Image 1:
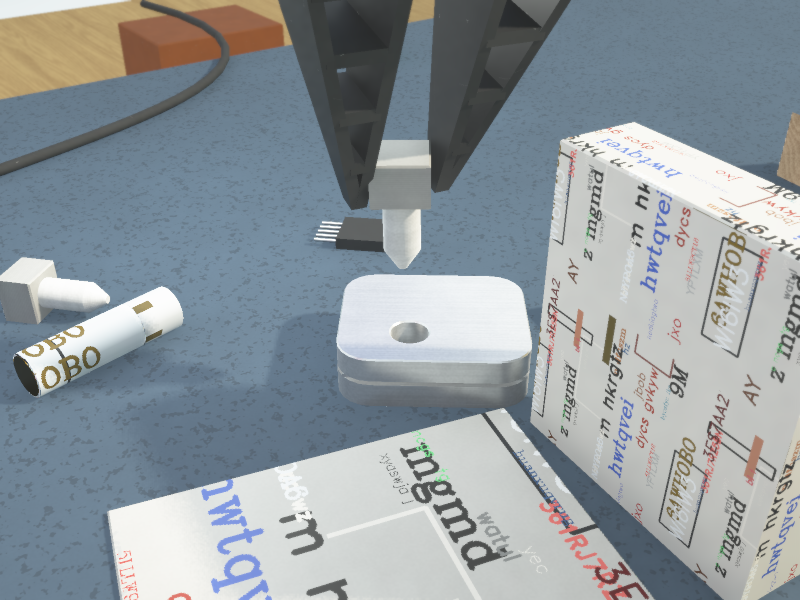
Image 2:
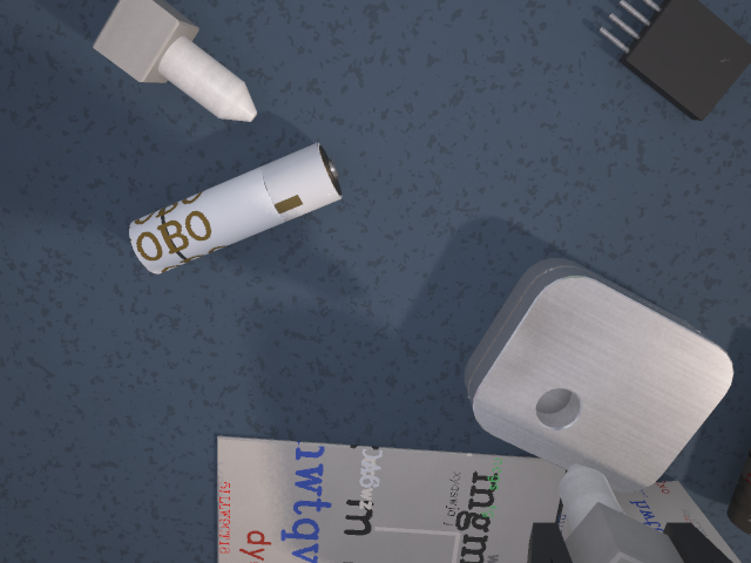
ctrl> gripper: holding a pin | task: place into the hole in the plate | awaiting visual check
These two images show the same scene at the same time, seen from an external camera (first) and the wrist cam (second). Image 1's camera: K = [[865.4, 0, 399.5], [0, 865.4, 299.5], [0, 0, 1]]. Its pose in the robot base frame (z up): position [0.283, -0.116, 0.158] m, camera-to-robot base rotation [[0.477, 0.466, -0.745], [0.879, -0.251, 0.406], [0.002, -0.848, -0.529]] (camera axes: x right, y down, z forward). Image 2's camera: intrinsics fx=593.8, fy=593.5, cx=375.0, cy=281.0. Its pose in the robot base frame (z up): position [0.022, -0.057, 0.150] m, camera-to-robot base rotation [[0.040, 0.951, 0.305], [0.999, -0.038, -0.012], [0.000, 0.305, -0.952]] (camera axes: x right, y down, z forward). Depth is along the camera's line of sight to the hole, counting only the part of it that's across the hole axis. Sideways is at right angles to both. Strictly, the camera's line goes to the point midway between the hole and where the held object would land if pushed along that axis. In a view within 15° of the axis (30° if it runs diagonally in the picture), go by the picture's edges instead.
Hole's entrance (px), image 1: (409, 331)
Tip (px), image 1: (402, 266)
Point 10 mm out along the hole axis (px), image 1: (410, 302)
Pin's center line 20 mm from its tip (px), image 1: (401, 202)
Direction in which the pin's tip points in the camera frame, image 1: [0.02, 0.81, 0.58]
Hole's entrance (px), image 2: (558, 409)
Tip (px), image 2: (575, 469)
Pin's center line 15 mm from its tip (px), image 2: (596, 519)
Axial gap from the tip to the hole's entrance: 23.2 mm
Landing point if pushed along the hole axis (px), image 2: (546, 413)
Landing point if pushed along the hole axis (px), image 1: (402, 336)
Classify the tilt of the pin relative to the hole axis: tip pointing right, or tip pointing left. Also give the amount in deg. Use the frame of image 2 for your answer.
4° right
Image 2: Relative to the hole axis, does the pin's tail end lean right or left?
Left
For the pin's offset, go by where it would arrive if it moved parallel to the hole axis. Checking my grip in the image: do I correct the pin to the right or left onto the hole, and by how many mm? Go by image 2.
Right, 3.2 mm
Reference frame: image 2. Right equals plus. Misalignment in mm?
-3.2 mm
